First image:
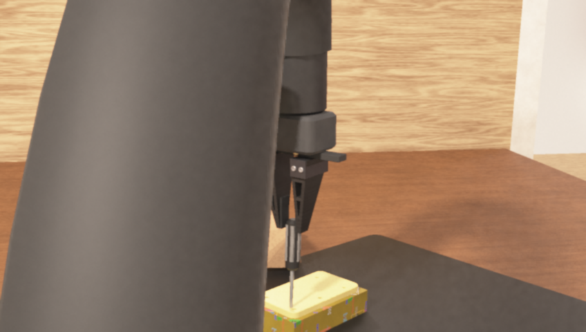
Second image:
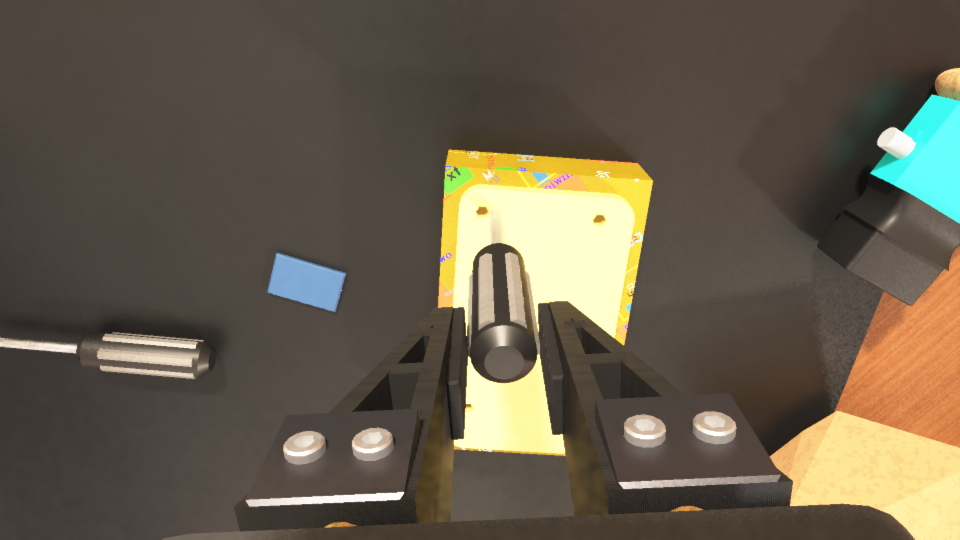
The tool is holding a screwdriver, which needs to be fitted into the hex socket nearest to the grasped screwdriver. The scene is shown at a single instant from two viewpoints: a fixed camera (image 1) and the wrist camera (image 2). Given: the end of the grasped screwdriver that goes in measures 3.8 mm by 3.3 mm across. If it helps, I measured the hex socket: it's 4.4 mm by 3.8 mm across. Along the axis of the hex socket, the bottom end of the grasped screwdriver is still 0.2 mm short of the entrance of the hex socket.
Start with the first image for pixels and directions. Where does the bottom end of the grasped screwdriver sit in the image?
x=290, y=307

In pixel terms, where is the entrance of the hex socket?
x=294, y=308

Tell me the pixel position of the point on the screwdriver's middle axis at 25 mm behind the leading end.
x=291, y=283

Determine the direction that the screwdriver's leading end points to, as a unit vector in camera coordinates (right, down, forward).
[-0.03, 0.98, 0.19]

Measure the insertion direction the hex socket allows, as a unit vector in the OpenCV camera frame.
[-0.01, 0.97, 0.22]

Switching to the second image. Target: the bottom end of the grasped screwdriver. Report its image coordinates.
x=495, y=213

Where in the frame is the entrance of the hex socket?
x=482, y=212

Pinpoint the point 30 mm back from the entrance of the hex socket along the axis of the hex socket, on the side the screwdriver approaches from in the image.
x=482, y=245

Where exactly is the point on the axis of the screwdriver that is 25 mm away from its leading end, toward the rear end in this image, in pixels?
x=497, y=243

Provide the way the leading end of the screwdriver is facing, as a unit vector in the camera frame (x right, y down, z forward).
[-0.01, -0.42, 0.91]

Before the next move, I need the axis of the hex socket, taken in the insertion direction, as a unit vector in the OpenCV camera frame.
[0.00, -0.39, 0.92]

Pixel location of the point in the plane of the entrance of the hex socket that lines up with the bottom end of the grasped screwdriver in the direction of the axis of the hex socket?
x=495, y=213

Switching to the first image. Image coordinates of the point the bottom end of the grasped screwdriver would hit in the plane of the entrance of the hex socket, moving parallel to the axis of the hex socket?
x=290, y=307

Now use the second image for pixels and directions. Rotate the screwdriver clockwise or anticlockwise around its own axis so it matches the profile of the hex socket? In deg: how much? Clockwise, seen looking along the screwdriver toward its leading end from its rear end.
1° anticlockwise

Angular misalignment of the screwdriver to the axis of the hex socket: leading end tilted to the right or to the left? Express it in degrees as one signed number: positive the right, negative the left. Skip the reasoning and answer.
0

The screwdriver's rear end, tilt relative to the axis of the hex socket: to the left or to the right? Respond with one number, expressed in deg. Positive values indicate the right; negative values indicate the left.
0

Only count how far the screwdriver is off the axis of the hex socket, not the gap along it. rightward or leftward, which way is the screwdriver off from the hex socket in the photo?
rightward

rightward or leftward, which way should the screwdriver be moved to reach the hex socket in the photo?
leftward

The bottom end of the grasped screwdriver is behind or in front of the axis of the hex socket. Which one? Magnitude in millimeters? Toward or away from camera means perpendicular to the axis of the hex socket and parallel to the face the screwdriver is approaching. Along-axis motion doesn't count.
0 mm

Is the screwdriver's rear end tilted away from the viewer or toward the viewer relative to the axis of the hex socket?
away

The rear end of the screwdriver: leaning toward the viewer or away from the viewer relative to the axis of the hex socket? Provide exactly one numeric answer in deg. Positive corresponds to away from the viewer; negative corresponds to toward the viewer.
2

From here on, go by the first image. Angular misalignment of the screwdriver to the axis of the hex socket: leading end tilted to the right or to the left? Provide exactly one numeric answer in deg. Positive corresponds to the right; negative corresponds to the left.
-1
